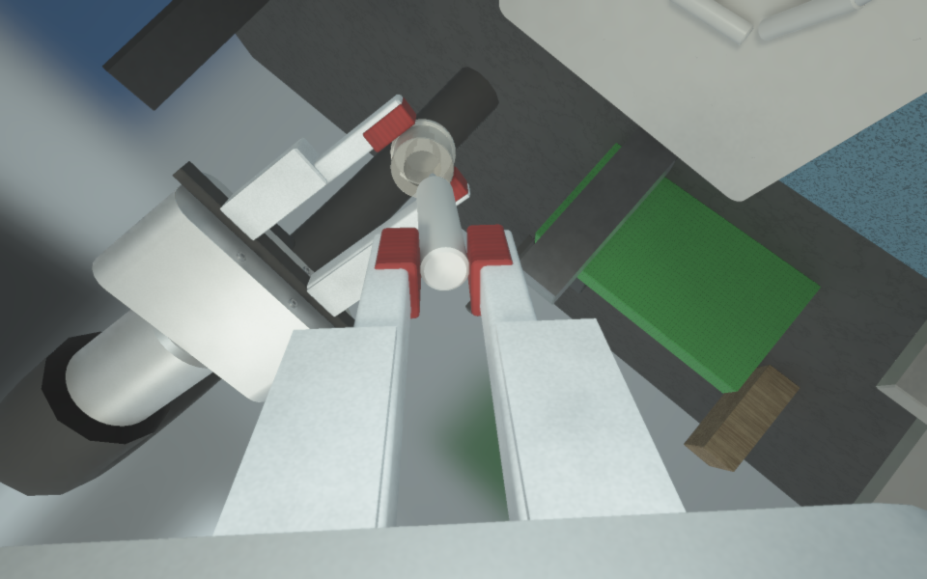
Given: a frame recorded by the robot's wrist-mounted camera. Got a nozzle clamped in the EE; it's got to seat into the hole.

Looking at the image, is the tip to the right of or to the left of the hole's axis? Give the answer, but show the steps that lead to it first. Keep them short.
Tip at [432, 175], hole at [422, 169]
Gap along the axis ≈ 17.6 mm
Pushed straight in, it lands at [432, 162]
Its miss has a component of 9.9 px to the right
Scale that way ≈ 2.28 px/mm
Offset = 9.9 / 2.28 = 4.3 mm
Answer: right
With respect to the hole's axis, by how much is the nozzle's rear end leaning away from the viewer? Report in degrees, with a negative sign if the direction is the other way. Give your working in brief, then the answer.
If it were straight, the nozzle would be seen about 19° from end-on
It's seen about 19° from end-on
Its rear end leans 19 - 19 = 0°
Answer: 0
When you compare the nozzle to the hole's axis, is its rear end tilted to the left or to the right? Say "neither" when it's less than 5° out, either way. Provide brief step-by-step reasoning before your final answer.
Tip at [432, 175]
50 mm back along its center line: [439, 225]
If it were straight, that would be at [432, 227]
The difference has a component of 6.9 px to the right
At about 3.03 px/mm, that's 6.9 / 3.03 = 2.3 mm
Its rear end leans asin(2.3 / 50) = 3° that way, so its tip points to the left
Answer: neither
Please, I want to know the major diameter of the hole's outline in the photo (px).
38 px
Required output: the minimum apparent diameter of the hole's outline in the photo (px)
36 px
